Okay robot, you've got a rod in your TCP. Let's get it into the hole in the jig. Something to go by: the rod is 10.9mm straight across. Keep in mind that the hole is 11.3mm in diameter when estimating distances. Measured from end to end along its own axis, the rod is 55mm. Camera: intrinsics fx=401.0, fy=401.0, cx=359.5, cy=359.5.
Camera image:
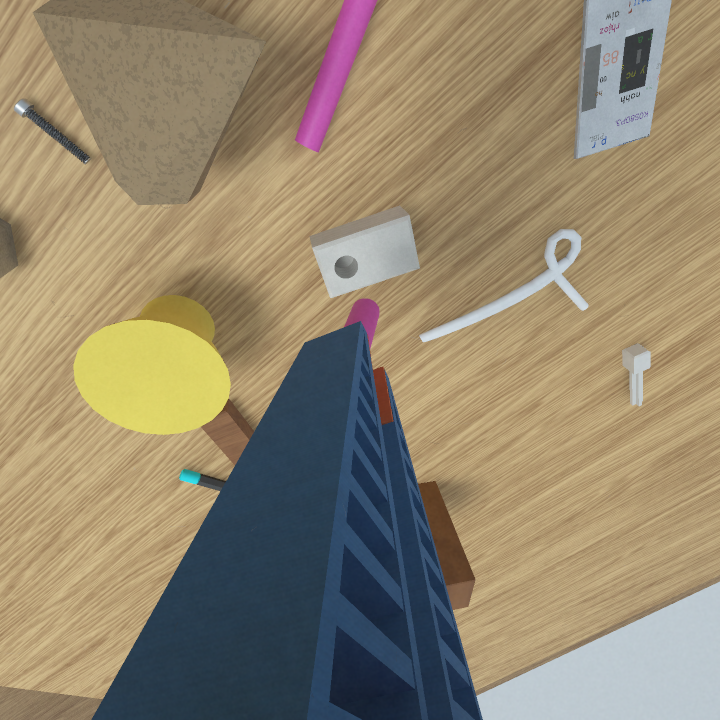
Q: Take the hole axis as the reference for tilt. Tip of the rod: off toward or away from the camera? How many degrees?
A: Away, 9.8°
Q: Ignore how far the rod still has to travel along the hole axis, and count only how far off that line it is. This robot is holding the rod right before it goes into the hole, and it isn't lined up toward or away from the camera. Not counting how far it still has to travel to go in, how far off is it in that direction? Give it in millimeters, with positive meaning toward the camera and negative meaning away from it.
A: -1.9 mm
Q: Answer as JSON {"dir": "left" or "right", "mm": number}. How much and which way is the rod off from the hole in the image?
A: {"dir": "right", "mm": 0.7}
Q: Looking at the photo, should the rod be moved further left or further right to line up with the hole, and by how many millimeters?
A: Further left, 0.7 mm
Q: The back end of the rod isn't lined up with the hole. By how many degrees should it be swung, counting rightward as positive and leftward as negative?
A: +16.3°
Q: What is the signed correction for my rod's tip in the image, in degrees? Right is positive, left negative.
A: -16.3°
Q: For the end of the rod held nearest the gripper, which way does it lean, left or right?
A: left
